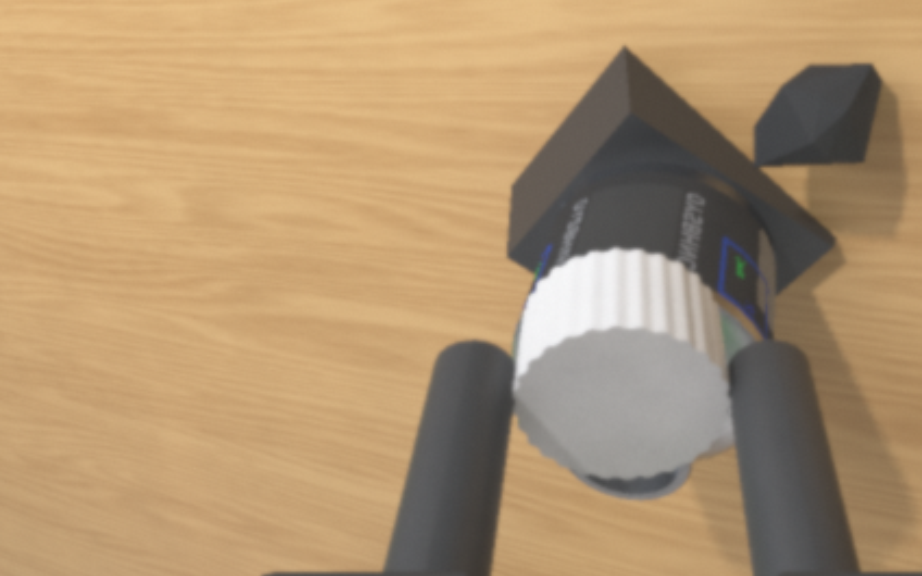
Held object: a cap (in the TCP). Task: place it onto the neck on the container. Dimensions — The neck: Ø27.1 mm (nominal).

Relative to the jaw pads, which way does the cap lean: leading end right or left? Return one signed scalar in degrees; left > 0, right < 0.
0

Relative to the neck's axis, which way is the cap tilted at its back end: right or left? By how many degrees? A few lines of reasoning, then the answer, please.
Leading end at [621, 325]
10 mm back along its center line: [621, 373]
If it were straight, that would be at [611, 373]
The difference has a component of 10.4 px right
At about 6.22 px/mm, that's 10.4 / 6.22 = 1.7 mm
Its back end leans asin(1.7 / 10) = 10° that way, so its leading end points left
So: right, 10 degrees

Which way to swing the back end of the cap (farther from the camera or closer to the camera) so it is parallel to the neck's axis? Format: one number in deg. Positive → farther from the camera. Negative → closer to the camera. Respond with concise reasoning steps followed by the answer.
If it were straight, the cap would be seen about 48° from end-on
It's seen about 46° from end-on
Its back end leans 48 - 46 = 2° closer to the camera, so its leading end points farther from the camera
So: 2

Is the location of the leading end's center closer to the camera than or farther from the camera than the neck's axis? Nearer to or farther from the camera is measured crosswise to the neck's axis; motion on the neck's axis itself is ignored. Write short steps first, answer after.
Leading end at [621, 325], neck at [623, 457]
Gap along the axis ≈ 3.1 mm
Pushed straight on, it lands at [624, 312]
Its miss has a component of 141.4 px closer to the camera
Scale that way ≈ 3.63 px/mm
Offset = 141.4 / 3.63 = 39.0 mm
So: closer

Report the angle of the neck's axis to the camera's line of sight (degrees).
55 degrees

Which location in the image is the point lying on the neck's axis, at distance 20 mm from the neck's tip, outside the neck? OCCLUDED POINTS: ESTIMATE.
[604, 561]

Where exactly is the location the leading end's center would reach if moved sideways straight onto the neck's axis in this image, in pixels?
[620, 472]
